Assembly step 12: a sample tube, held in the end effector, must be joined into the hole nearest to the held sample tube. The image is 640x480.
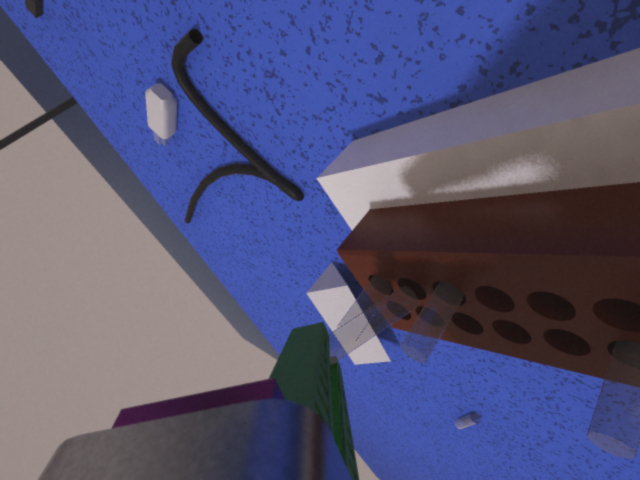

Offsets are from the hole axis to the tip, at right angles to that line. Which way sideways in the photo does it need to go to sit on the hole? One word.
left
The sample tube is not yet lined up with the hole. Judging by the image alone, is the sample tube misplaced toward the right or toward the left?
Toward the right
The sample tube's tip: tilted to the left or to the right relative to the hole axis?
right
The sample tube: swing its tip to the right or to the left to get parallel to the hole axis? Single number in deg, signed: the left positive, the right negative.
20
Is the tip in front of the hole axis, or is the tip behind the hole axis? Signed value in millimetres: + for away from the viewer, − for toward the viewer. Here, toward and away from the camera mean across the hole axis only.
-0.9
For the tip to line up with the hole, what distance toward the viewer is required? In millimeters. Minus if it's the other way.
-0.9
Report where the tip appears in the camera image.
(410, 296)
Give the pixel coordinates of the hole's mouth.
(411, 289)
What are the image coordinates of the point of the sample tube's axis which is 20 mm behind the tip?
(362, 328)
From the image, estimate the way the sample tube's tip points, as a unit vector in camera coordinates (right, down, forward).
[0.83, -0.46, 0.30]
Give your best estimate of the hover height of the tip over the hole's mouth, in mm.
2.9
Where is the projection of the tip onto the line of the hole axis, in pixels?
(407, 295)
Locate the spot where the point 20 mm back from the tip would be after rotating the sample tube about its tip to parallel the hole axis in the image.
(379, 344)
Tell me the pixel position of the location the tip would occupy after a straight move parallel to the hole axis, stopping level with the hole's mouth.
(415, 289)
